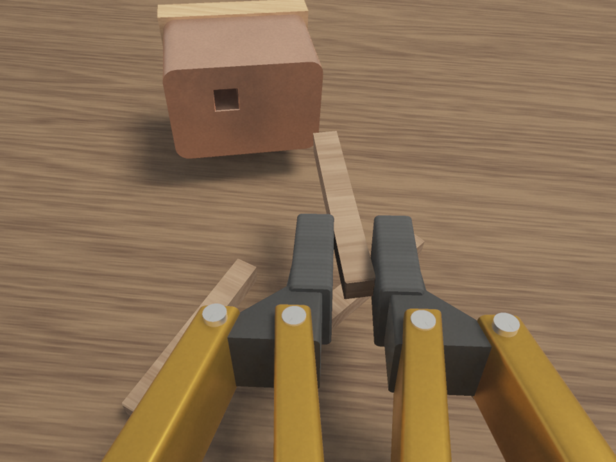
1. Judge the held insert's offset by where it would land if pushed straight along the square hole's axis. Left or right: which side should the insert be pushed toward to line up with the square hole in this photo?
left
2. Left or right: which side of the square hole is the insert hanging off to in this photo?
right
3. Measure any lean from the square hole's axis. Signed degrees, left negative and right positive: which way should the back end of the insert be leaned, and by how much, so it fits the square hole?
+3°
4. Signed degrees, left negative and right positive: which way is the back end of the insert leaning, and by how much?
-3°
